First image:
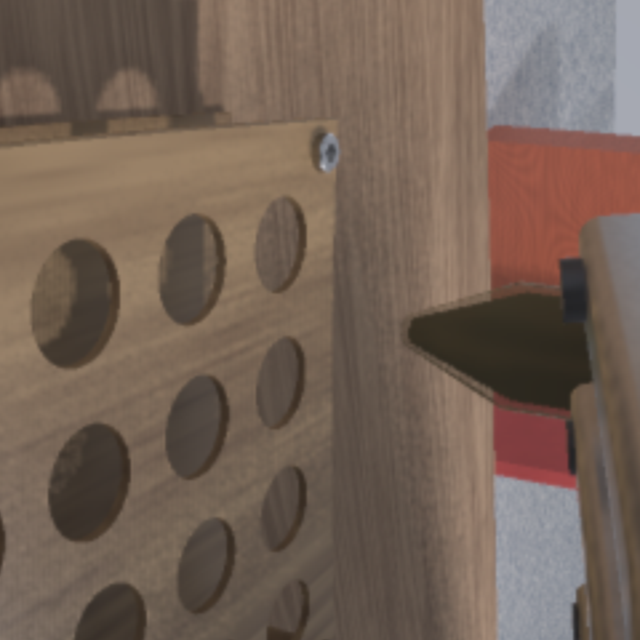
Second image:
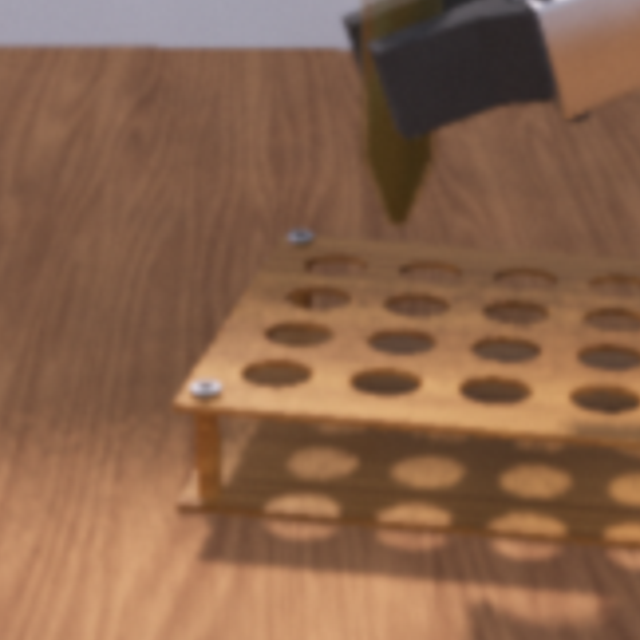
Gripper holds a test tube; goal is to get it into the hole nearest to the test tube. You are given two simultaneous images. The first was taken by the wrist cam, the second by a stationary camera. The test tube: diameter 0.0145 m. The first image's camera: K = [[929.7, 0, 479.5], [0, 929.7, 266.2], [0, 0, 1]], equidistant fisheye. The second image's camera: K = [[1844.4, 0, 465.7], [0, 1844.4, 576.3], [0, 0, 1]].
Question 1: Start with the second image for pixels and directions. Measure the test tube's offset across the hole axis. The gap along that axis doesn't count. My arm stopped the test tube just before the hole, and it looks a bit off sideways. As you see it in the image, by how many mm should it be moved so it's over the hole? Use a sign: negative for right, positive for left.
+2 mm

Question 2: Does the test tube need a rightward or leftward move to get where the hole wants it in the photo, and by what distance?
Leftward, 2 mm

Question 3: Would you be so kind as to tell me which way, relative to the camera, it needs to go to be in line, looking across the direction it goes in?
Toward the camera

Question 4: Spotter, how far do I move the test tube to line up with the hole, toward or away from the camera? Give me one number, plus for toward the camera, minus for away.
+3 mm
